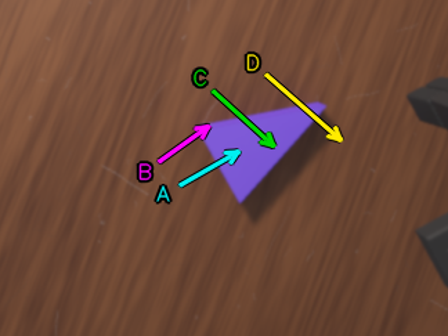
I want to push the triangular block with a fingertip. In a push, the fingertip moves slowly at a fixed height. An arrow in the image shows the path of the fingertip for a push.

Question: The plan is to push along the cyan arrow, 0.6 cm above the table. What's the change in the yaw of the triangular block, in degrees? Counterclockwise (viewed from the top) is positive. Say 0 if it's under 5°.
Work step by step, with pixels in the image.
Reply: The push goes from [180, 184] to [237, 152].
In the image, it goes mostly right.
The center of mass is at [252, 143].
The push's line passes through the center of mass.
Pushing right, through the center of mass, slides it with almost no turn.
Answer: 0
